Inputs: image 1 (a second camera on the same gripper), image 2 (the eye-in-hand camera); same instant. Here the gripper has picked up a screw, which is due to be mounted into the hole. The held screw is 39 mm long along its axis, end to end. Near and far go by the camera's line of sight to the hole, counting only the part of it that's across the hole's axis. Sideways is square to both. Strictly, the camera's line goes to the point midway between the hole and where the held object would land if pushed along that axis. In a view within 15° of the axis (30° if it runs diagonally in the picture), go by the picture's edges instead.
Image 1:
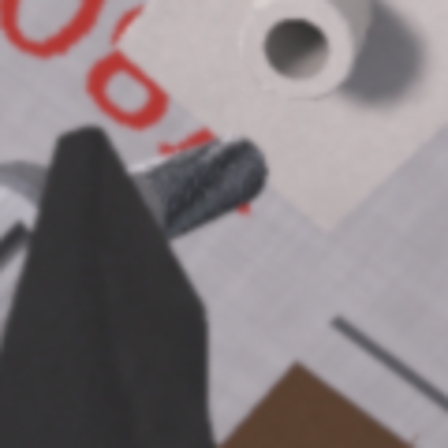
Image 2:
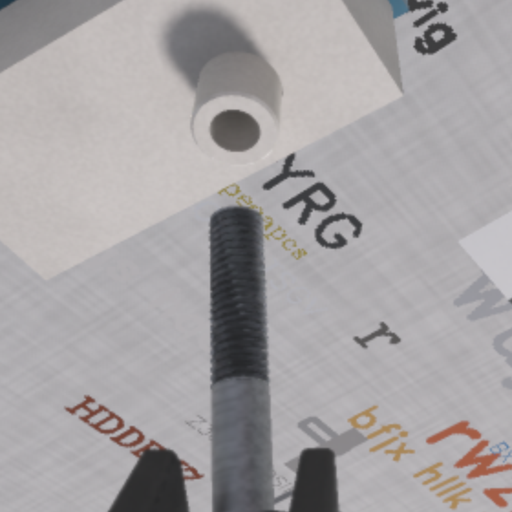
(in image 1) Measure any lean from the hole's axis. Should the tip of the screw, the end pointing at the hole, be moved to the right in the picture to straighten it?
No

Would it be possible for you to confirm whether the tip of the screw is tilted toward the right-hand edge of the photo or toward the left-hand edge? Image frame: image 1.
It is tilted toward the right-hand edge.

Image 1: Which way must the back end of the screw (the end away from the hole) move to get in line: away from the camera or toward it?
Away from the camera

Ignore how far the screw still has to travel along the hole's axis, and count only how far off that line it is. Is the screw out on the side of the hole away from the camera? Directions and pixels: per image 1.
Yes

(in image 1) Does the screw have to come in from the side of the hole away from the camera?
Yes

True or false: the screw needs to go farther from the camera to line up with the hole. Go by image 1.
False
